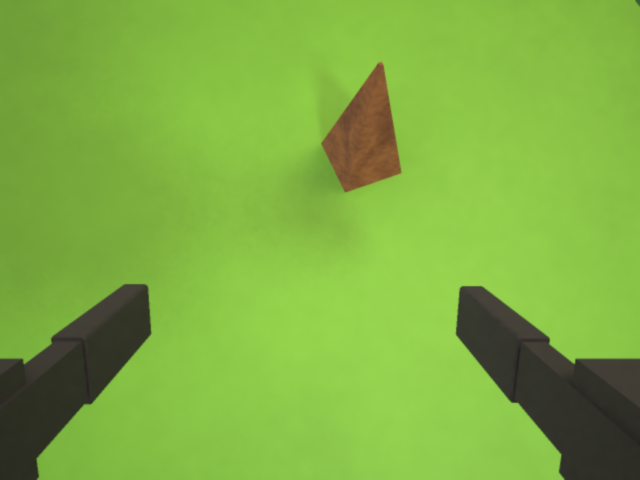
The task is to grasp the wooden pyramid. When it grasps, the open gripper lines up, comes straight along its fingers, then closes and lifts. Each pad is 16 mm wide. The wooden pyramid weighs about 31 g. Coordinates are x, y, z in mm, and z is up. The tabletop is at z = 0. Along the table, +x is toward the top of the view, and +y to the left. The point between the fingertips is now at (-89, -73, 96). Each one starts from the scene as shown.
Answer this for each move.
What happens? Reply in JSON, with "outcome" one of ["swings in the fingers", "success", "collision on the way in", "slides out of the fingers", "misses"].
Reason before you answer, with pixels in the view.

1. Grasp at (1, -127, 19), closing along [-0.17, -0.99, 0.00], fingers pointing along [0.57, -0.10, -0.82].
Open fingertips: (307, 184) and (486, 213)
Their height above the table: 19 mm
Way in: clear.
Between the pads: nothing. They close 13 mm short of it.
Answer: {"outcome": "misses"}

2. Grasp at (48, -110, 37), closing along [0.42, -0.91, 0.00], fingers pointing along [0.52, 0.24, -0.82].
Open fingertips: (286, 145) and (445, 89)
Their height above the table: 37 mm
Way in: clear.
The fingers overlap it by 29 mm from their tips.
Width at the pads: 26 mm
Once gripped, the pads press on it about 15° from head-on.
Weight: about 31 g
Center of mass: (365, 138)
The pads can hold that.
Answer: {"outcome": "success"}

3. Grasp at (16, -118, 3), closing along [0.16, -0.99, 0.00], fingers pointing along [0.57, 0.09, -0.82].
Open fingertips: (293, 199) and (455, 179)
Their height above the table: 3 mm
Way in: a finger hits the table at (292, 213).
Answer: {"outcome": "collision on the way in"}

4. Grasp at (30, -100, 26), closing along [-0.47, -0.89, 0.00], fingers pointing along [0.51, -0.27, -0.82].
Open fingertips: (275, 115) and (434, 187)
Their height above the table: 26 mm
Way in: clear.
The fingers overlap it by 12 mm from their tips.
They meet a corner or a slope.
That's too steep for friction to hold.
Answer: {"outcome": "slides out of the fingers"}

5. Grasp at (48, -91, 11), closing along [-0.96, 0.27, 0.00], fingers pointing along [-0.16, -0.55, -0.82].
Open fingertips: (313, 210) and (355, 80)
Their height above the table: 11 mm
Way in: clear.
The fingers overlap it by 14 mm from their tips.
They meet a corner or a slope.
That's too steep for friction to hold.
Answer: {"outcome": "slides out of the fingers"}
